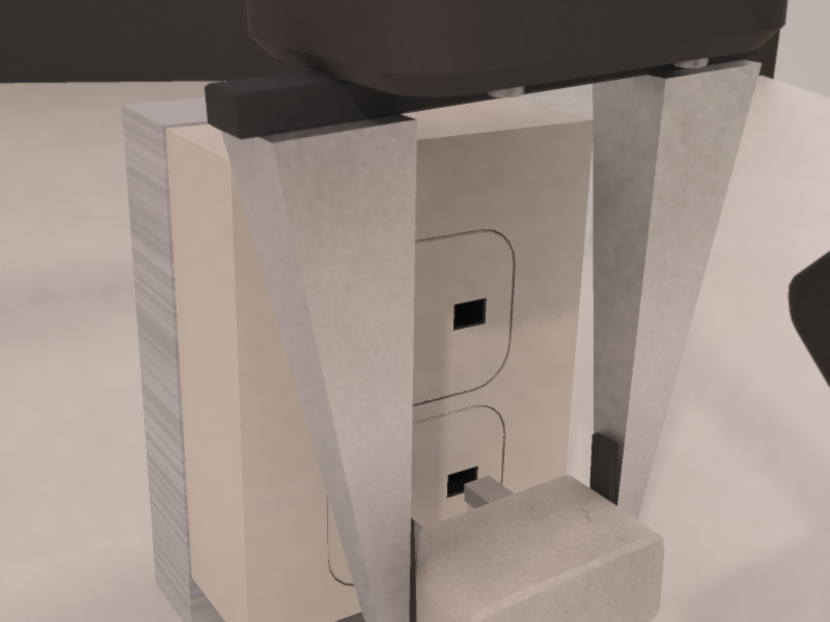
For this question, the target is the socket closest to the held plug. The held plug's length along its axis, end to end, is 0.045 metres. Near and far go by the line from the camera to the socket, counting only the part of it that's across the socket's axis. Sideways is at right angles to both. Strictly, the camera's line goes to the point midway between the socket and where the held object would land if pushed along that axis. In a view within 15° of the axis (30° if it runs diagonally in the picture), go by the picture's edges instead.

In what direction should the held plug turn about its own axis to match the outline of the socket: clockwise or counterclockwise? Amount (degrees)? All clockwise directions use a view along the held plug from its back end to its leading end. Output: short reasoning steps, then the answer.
Across its leading end, its midline runs from [372, 524] to [487, 482]
Matched to the socket, that would run from [372, 521] to [487, 485]
So it's rolled about 3° counterclockwise
So: 3° clockwise

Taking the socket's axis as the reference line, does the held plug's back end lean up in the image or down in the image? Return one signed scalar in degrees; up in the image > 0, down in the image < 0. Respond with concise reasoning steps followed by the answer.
Leading end at [431, 502]
30 mm back along its center line: [520, 575]
If it were straight, that would be at [520, 575]
The difference has a component of 0.0 px down in the image
At about 5.47 px/mm, that's 0.0 / 5.47 = 0.0 mm
Its back end leans asin(0.0 / 30) = 0° that way
So: 0

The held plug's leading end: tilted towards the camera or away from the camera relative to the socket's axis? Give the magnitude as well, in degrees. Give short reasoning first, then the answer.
If it were straight, the held plug would be seen about 45° from end-on
It's seen about 45° from end-on
Its back end leans 45 - 45 = 0°
So: 0°

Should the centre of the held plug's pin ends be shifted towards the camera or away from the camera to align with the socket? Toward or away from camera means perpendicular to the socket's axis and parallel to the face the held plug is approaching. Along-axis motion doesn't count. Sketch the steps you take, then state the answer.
Leading end at [431, 502], socket at [419, 495]
Gap along the axis ≈ 6.3 mm
Pushed straight in, it lands at [415, 489]
Its miss has a component of 7.3 px towards the camera
Scale that way ≈ 3.44 px/mm
Offset = 7.3 / 3.44 = 2.1 mm
So: away

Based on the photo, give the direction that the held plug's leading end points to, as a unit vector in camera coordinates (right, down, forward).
[-0.54, -0.31, 0.78]
